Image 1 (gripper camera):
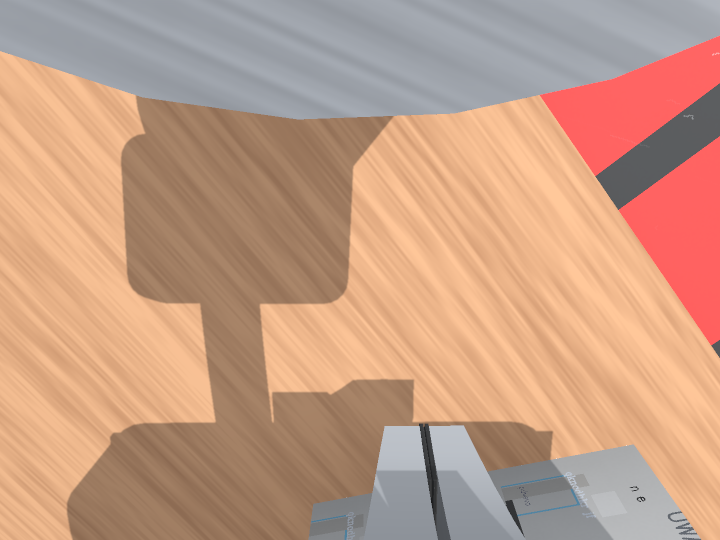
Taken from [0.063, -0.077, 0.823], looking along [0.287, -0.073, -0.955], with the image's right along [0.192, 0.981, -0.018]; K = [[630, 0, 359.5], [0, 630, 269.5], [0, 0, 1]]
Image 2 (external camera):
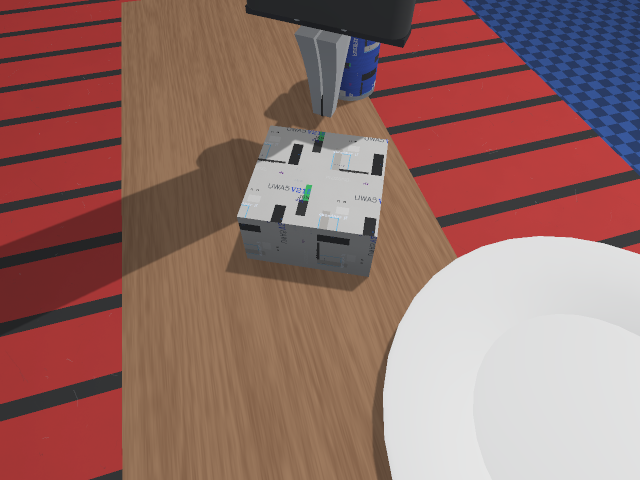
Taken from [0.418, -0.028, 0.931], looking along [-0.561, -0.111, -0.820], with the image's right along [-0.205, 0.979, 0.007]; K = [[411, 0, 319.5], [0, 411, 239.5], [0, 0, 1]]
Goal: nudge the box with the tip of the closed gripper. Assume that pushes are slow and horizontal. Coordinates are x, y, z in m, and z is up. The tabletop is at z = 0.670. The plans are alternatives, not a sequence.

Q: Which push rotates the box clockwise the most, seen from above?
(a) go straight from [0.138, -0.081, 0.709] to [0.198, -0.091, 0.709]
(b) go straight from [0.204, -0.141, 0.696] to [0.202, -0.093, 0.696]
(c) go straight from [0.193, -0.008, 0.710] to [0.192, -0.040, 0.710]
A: (b)

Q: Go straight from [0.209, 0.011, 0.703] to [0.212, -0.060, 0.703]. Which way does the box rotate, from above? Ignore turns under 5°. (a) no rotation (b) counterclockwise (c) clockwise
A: b

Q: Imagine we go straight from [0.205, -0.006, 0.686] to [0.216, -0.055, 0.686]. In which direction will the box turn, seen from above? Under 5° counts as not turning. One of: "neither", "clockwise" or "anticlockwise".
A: neither

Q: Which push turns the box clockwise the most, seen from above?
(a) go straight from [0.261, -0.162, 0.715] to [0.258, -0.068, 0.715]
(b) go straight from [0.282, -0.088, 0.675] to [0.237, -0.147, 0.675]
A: (b)
